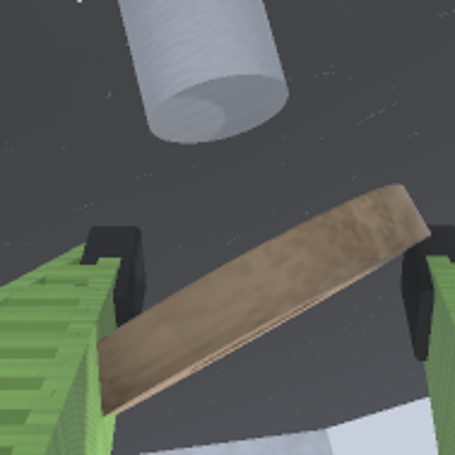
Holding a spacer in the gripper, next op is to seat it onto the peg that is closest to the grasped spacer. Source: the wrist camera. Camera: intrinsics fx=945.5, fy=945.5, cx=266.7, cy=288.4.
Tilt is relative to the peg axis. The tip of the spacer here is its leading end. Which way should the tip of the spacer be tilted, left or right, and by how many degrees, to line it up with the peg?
Right, 15 degrees
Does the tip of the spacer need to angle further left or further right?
Further right
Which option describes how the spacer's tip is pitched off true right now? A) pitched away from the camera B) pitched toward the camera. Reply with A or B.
B
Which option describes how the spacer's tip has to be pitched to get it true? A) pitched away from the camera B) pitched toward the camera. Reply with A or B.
A
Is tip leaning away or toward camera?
toward
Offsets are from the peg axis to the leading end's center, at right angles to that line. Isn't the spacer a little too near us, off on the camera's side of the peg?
No
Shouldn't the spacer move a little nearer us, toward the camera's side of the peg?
Yes
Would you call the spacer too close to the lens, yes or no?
No
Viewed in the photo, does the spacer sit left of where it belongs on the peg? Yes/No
Yes
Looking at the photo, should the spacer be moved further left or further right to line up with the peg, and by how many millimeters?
Further right, 4 mm
